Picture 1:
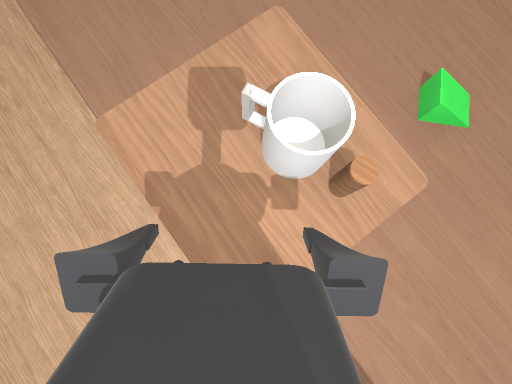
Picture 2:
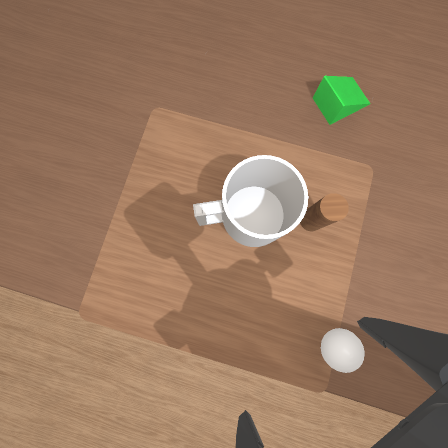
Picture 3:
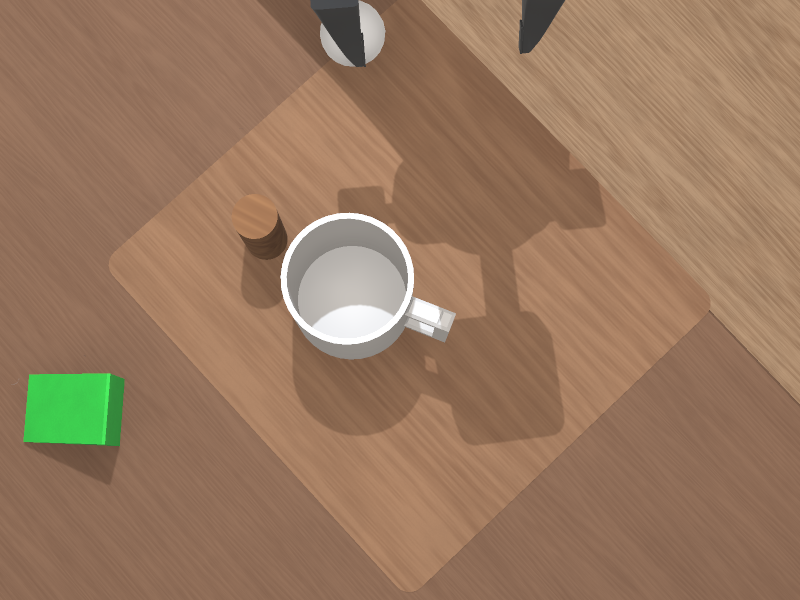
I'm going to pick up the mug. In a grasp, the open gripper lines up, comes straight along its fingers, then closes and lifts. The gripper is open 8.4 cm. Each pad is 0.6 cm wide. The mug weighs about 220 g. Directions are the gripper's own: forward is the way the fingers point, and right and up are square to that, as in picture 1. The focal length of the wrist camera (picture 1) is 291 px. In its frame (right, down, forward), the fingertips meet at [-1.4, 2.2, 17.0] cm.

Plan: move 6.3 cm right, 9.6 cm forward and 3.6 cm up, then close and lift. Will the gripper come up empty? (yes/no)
yes

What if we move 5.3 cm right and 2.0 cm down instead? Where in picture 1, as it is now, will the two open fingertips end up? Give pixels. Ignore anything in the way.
[250, 259] and [386, 262]

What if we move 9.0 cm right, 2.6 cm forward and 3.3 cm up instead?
[309, 166] and [439, 170]

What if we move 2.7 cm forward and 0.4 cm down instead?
[171, 215] and [295, 218]

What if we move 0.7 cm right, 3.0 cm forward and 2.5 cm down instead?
[183, 241] and [302, 243]

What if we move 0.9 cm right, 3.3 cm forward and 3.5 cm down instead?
[188, 250] and [303, 253]

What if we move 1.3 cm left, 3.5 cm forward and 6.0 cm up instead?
[146, 115] and [281, 119]

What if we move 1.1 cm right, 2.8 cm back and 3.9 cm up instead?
[158, 178] and [346, 183]
